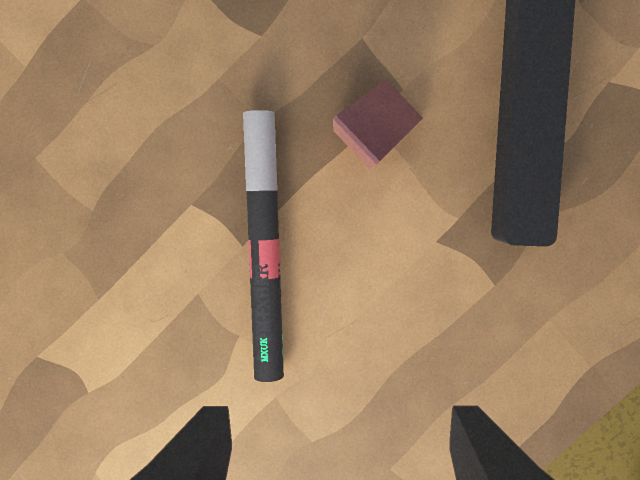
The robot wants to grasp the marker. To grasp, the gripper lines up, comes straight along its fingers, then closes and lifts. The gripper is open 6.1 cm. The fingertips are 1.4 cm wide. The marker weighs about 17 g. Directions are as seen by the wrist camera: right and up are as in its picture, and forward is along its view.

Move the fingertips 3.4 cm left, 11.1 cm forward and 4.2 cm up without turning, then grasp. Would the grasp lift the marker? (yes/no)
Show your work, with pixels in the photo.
Open fingertips: (200, 260) and (324, 258)
Their height above the table: 2.7 cm
Way in: clear.
Between the pads: nothing. They close 0.9 cm short of it.
Answer: no

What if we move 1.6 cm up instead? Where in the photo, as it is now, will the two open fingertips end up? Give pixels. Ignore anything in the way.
(230, 366) and (450, 366)

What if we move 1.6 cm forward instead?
(239, 407) and (437, 407)
